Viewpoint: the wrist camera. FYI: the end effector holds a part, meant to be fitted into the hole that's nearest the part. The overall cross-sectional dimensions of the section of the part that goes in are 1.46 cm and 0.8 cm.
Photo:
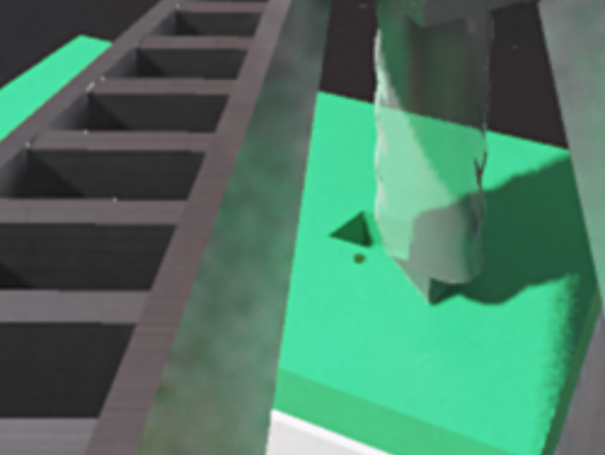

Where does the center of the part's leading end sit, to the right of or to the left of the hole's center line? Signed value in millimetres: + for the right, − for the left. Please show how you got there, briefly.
Tip at (425, 267), hole at (377, 232)
Gap along the axis ≈ 0.3 mm
Pushed straight in, it lands at (425, 269)
Its miss has a component of 47.7 px to the right
Scale that way ≈ 5.99 px/mm
Offset = 47.7 / 5.99 = 8.0 mm
Answer: 8.0
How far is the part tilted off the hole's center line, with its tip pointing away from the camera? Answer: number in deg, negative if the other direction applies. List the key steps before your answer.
If it were straight, the part would be seen about 47° from end-on
It's seen about 49° from end-on
Its tail end leans 49 - 47 = 2° further from the camera, so its tip points nearer to the camera
Answer: -2
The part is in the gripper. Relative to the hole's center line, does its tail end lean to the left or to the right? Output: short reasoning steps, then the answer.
Tip at (425, 267)
30 mm back along its center line: (429, 108)
If it were straight, that would be at (422, 110)
The difference has a component of 6.9 px to the right
At about 6.59 px/mm, that's 6.9 / 6.59 = 1.0 mm
Its tail end leans asin(1.0 / 30) = 2° that way, so its tip points to the left
Answer: Right
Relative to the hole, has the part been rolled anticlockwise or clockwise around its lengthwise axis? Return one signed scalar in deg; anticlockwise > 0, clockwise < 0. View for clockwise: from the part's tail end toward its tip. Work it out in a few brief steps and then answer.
Across its tip, its midline runs from (405, 276) to (445, 259)
Matched to the hole, that would run from (416, 283) to (434, 252)
So it's rolled about 36° clockwise
Answer: -36
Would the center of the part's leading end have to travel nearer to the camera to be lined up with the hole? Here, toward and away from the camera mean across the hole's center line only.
No
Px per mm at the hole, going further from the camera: 4.1
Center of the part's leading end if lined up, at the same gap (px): (377, 230)
